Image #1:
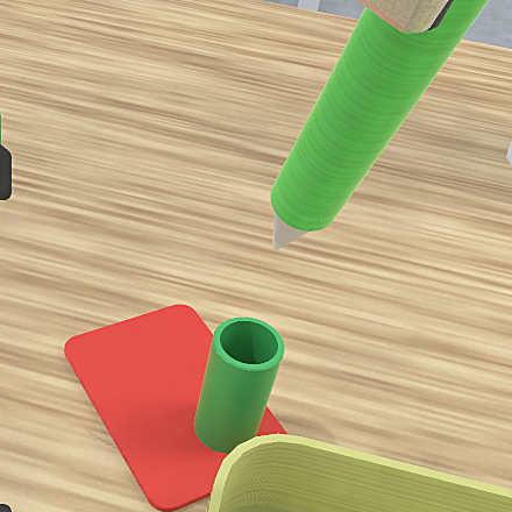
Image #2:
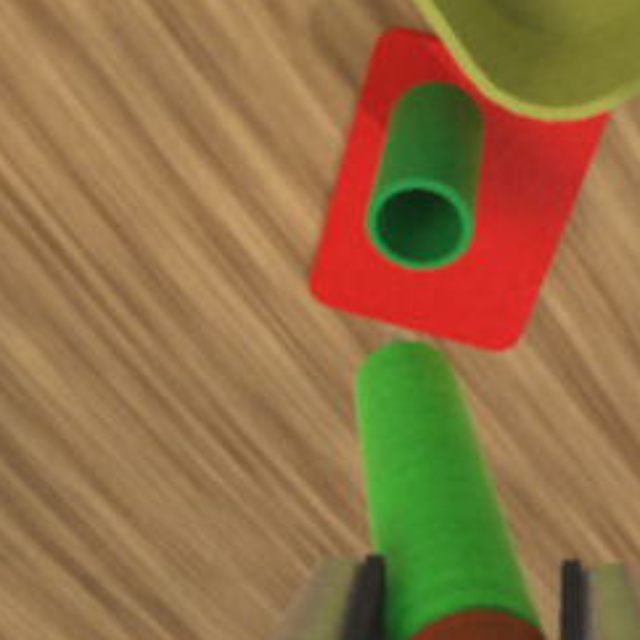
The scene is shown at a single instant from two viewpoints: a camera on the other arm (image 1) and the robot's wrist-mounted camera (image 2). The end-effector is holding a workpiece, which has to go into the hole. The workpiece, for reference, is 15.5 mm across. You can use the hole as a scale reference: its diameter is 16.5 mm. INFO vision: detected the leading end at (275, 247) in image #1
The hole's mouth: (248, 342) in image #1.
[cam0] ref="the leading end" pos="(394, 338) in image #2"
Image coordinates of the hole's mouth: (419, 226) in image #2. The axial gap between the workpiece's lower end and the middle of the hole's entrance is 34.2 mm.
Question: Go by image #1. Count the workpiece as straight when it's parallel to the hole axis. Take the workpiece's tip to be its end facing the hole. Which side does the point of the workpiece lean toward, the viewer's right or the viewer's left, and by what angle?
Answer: The viewer's left, 9°

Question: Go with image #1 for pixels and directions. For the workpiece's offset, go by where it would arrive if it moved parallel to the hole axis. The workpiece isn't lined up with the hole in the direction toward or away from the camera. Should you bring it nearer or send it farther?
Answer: Nearer

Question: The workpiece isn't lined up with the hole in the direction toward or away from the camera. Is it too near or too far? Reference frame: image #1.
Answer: Too far

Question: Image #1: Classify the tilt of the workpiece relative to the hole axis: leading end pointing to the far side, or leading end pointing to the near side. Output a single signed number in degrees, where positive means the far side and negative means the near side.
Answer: 18
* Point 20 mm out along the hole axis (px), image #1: (263, 291)
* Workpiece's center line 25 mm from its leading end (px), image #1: (310, 191)
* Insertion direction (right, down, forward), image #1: [-0.08, 0.66, 0.75]
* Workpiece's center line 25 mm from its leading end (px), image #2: (408, 399)
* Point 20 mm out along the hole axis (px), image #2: (408, 287)
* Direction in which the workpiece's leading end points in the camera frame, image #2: [-0.12, -0.21, 0.97]
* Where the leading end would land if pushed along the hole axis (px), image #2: (414, 227)
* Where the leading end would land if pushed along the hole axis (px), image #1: (250, 340)
